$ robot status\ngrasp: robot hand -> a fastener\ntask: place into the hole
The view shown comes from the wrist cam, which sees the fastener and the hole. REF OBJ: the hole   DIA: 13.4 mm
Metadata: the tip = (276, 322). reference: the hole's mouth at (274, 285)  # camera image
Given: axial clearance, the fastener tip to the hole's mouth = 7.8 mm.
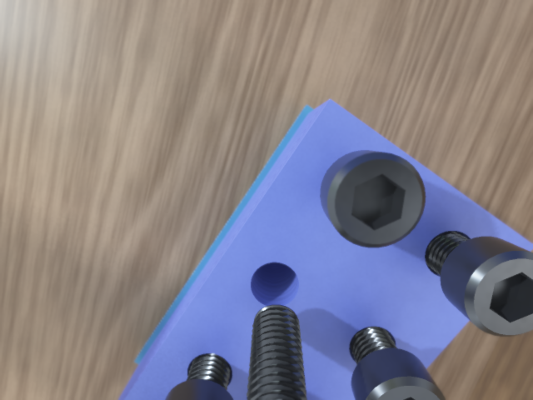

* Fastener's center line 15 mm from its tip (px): (276, 371)
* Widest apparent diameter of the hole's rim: 48 px
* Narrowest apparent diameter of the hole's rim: 45 px
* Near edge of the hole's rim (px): (274, 262)
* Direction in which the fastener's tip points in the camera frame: [0.02, -0.34, 0.94]
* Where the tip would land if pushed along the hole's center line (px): (275, 306)
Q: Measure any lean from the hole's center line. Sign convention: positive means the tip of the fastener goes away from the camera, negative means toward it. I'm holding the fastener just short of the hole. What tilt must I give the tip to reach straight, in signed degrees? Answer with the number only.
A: 9
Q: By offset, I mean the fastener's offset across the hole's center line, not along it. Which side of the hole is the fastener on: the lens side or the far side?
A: the far side
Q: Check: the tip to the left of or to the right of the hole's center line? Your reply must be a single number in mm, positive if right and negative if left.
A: +0.2
